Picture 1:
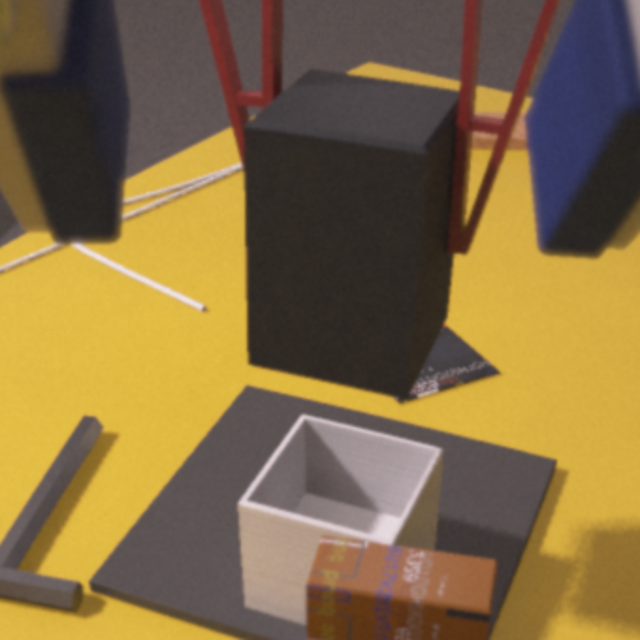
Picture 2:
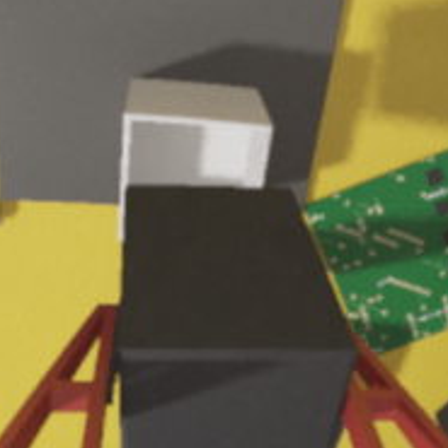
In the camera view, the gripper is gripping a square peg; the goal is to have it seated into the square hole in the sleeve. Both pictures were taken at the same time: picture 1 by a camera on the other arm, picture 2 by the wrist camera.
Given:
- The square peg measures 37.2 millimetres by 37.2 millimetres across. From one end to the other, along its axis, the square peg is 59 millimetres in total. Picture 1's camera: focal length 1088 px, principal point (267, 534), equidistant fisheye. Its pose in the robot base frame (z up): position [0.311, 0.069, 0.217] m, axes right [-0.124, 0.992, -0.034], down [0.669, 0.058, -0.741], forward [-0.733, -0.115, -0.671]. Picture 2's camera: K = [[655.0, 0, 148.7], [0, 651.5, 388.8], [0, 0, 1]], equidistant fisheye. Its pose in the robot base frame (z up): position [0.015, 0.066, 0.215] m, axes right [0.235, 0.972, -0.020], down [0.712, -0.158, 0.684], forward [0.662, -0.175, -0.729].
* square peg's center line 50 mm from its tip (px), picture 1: (360, 144)
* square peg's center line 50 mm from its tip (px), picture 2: (225, 400)

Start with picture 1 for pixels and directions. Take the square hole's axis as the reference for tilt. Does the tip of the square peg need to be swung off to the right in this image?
Yes.

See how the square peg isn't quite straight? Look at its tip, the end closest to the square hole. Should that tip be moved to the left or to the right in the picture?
Right
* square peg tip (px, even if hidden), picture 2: (203, 253)
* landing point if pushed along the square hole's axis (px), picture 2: (196, 183)
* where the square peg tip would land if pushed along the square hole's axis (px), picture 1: (349, 474)
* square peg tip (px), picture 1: (351, 343)

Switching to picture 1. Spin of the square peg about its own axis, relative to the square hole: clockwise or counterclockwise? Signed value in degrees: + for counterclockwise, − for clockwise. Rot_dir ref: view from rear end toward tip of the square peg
3

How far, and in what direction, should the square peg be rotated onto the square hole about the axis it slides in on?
3 degrees clockwise
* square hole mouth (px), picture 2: (192, 184)
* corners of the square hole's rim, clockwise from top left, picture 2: (130, 119), (266, 131), (247, 245), (123, 235)
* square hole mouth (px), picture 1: (344, 474)
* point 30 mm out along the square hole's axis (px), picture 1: (345, 376)
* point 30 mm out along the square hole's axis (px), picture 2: (196, 235)
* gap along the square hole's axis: 39.4 mm

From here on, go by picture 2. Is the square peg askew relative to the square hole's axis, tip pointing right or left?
left

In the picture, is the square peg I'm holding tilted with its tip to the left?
Yes

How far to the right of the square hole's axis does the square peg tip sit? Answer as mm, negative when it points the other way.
1.3

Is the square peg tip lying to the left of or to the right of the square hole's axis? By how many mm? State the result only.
right, 1.3 mm
